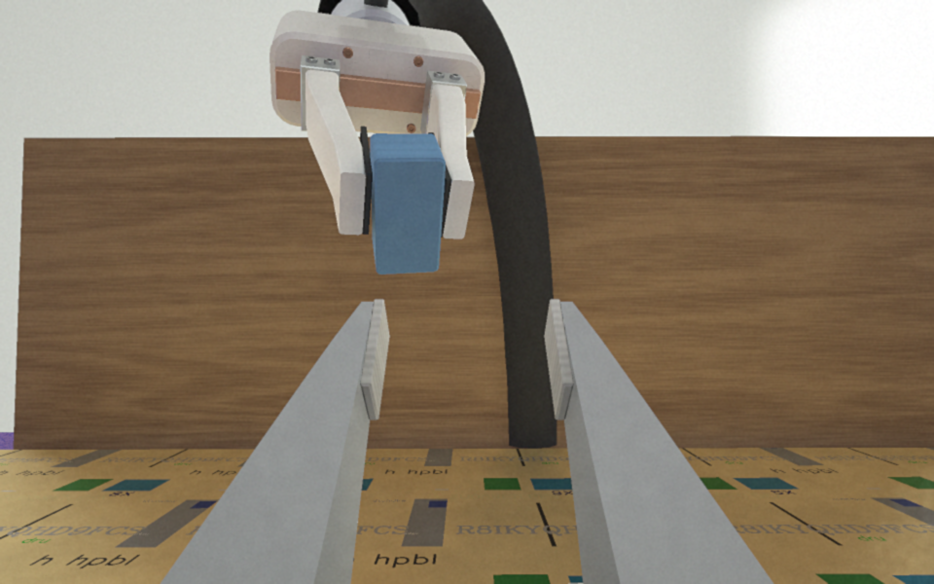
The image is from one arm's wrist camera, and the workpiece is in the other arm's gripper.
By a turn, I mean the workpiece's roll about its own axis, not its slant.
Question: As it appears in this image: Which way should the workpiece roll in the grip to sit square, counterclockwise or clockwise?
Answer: Clockwise
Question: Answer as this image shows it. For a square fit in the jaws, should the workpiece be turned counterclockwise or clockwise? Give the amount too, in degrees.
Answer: Clockwise, 5 degrees
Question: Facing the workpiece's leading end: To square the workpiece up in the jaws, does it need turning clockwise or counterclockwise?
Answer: Clockwise
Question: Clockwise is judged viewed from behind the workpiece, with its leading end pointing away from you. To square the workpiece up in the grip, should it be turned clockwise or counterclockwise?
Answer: Counterclockwise
